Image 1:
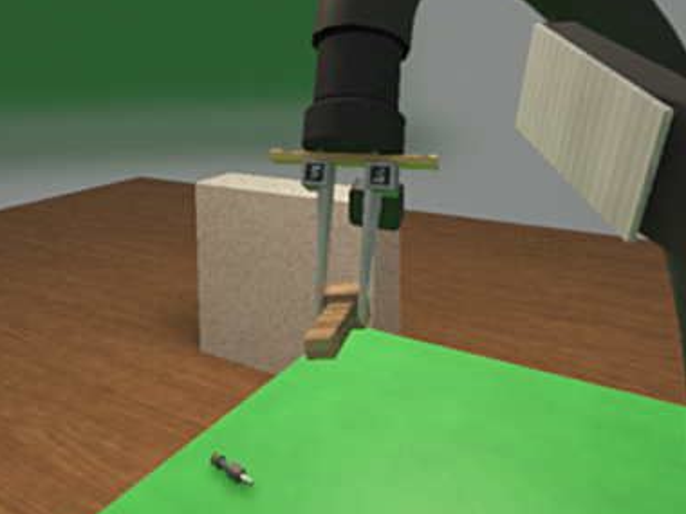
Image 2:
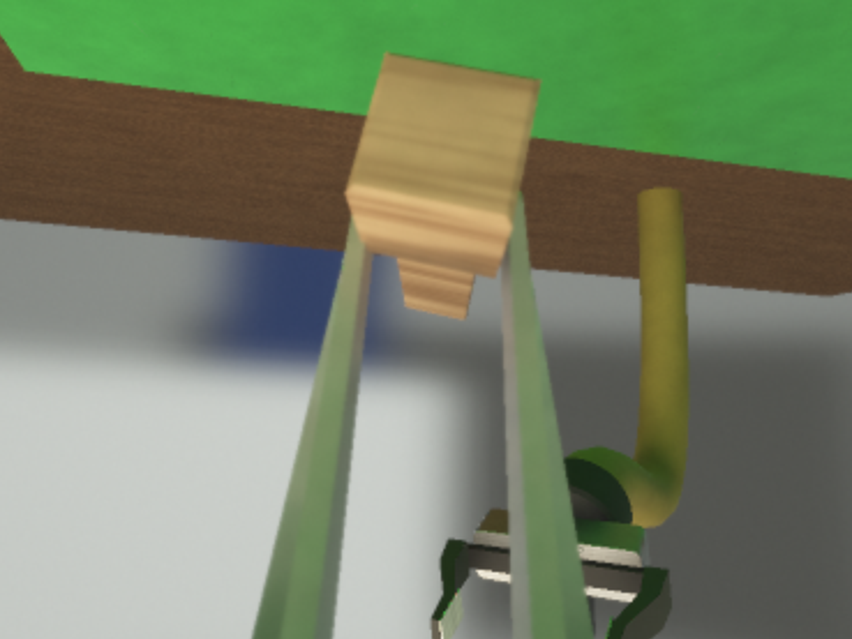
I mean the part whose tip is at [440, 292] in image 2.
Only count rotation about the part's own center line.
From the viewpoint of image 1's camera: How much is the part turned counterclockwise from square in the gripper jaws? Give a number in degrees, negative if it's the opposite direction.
10.6
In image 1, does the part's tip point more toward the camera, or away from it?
toward
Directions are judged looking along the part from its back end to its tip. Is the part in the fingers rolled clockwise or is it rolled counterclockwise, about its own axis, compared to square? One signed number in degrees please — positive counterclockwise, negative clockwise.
-10.6
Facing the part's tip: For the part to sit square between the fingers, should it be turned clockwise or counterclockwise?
clockwise
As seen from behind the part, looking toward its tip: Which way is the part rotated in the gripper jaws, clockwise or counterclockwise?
clockwise
